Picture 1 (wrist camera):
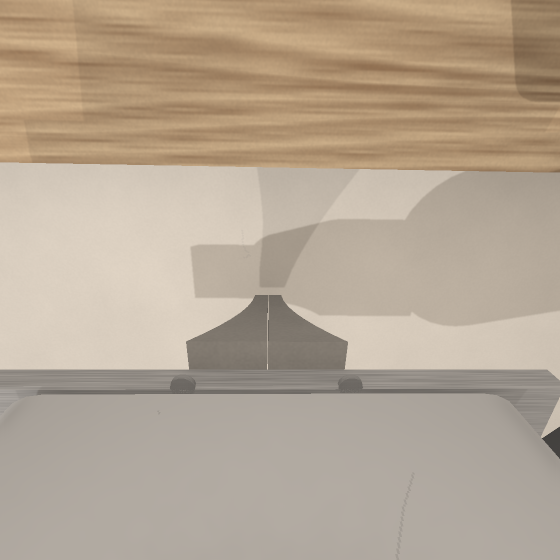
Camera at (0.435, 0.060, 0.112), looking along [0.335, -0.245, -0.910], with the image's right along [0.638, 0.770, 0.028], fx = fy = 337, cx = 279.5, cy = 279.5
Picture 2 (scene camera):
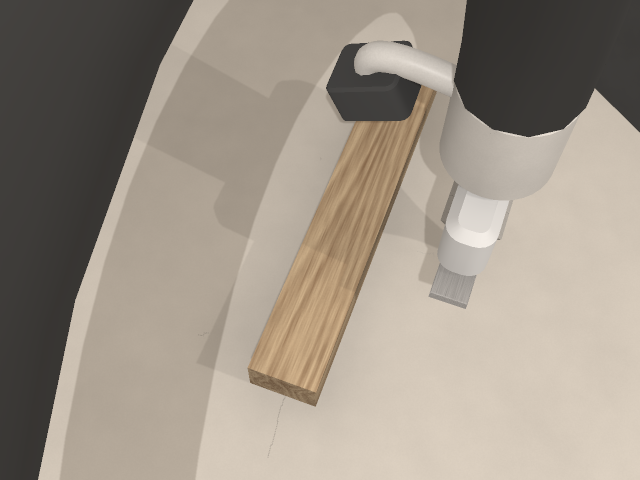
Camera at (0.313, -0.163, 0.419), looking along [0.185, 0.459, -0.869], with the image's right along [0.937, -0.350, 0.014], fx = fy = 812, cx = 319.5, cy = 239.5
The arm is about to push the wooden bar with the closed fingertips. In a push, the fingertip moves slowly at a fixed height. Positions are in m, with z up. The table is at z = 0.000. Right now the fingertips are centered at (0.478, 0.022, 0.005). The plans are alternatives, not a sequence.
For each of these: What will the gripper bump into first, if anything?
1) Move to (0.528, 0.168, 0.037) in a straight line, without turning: Nothing
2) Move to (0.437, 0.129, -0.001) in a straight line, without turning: The wooden bar
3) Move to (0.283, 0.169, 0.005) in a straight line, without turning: The wooden bar
